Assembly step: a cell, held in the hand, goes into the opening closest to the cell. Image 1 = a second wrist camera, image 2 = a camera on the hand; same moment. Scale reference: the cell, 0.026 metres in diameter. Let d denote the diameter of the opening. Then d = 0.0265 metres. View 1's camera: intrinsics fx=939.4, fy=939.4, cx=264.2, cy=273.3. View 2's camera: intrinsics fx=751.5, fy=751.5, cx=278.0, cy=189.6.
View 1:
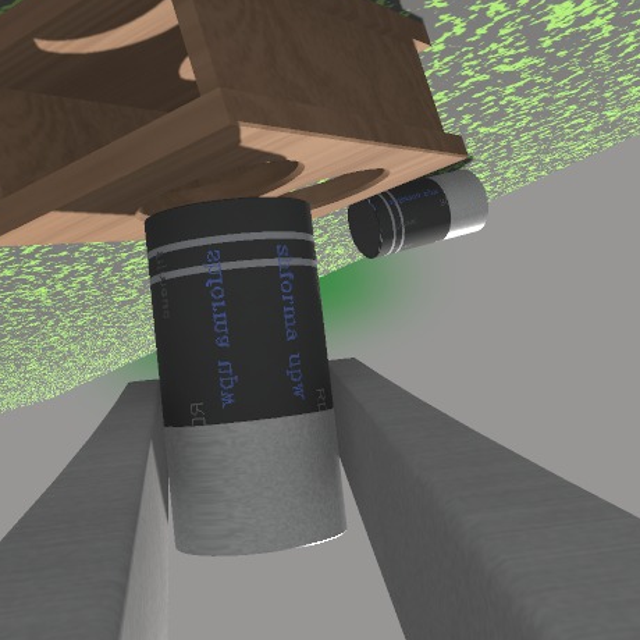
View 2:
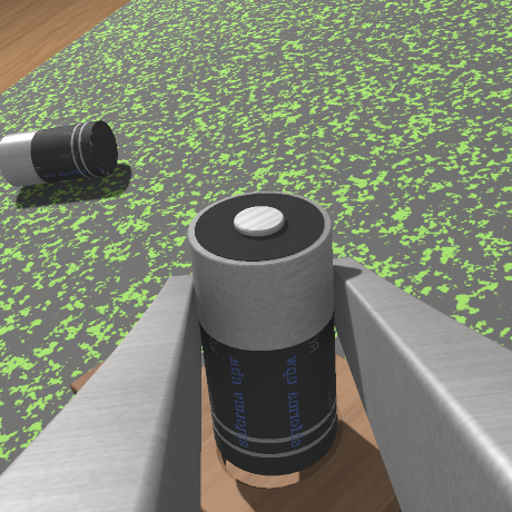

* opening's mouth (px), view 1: [220, 192]
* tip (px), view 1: [227, 212]
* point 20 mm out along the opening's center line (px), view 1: [256, 313]
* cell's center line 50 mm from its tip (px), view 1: [261, 538]
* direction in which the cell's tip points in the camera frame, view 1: [-0.11, -0.99, 0.10]
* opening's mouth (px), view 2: [278, 432]
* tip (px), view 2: [275, 427]
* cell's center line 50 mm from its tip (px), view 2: [259, 224]
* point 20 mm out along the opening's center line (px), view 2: [255, 365]
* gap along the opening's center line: 3.8 mm
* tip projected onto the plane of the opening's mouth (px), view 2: [280, 439]
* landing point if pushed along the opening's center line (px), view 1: [220, 190]

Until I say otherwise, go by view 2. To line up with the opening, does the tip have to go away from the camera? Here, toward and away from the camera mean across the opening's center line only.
yes

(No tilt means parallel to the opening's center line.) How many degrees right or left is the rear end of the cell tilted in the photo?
11° right.

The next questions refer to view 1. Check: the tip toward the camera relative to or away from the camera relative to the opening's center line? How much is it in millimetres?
toward, 1.9 mm

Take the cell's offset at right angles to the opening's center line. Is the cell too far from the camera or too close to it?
Too close to the camera, by 1.9 mm.
